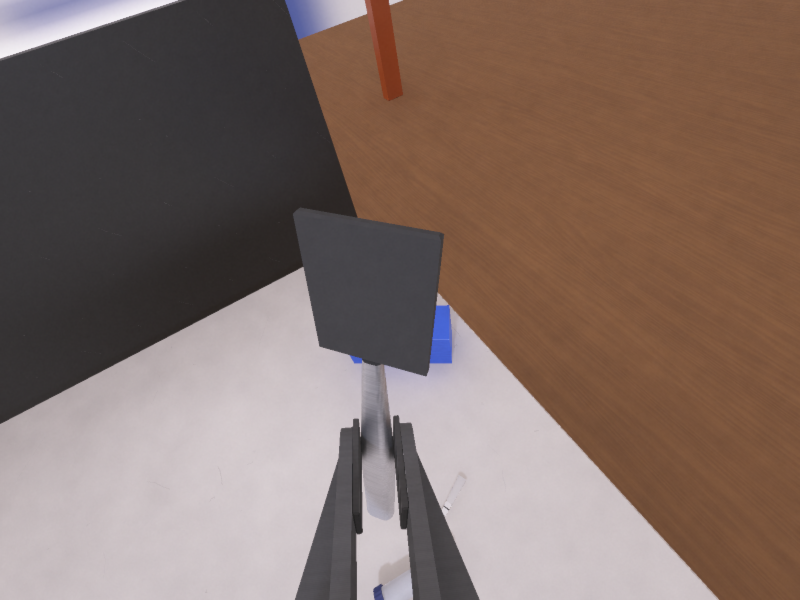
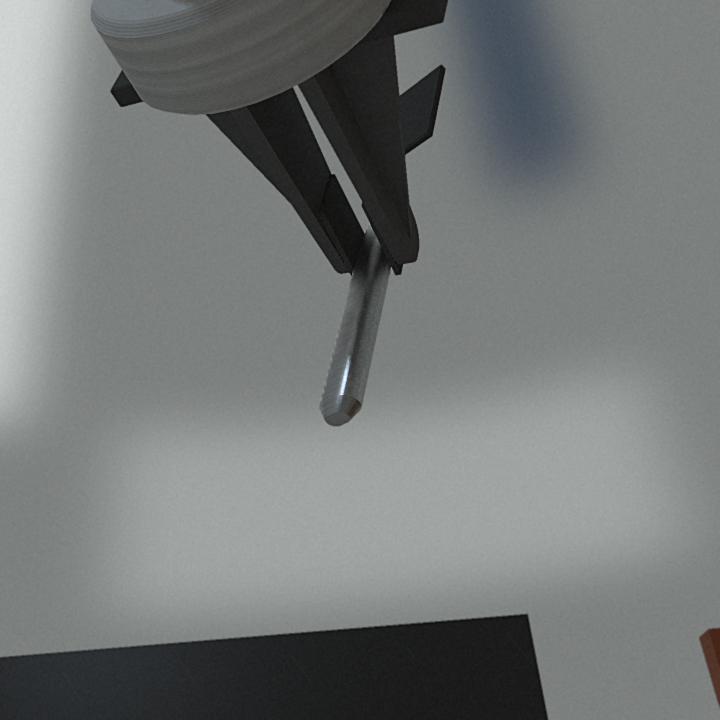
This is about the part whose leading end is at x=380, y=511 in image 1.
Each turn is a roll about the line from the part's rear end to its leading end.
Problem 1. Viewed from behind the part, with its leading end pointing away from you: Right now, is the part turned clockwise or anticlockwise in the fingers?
clockwise
